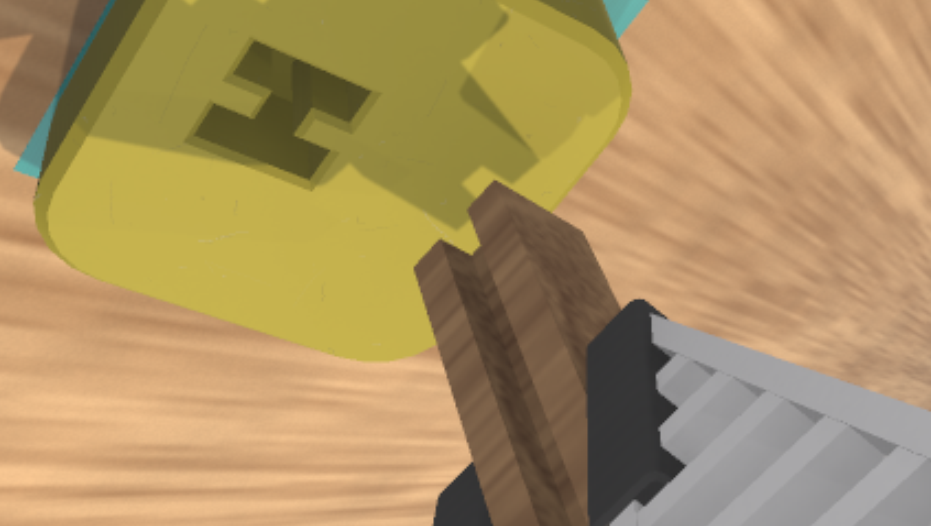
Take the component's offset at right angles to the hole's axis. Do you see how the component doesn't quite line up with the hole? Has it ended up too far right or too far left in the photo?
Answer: It's ended up too far right.

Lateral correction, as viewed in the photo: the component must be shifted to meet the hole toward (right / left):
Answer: Left

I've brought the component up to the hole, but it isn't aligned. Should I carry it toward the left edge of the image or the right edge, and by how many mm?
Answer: The left edge, 23 mm

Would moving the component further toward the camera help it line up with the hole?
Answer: Yes

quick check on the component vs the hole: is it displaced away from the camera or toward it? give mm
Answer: away from the camera, 15 mm

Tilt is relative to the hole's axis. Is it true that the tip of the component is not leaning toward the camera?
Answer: Yes

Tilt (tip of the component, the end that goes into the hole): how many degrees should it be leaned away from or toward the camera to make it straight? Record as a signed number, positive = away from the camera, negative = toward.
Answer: -3.0°

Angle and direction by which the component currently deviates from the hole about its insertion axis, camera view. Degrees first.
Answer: 9.1° clockwise

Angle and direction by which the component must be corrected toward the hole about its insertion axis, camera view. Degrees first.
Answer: 9.1° counterclockwise

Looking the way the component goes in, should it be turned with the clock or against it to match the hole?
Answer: Against it

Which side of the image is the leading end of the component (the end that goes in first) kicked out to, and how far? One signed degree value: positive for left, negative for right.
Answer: 6.4°

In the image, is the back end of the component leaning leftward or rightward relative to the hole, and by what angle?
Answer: Rightward, 6.4°
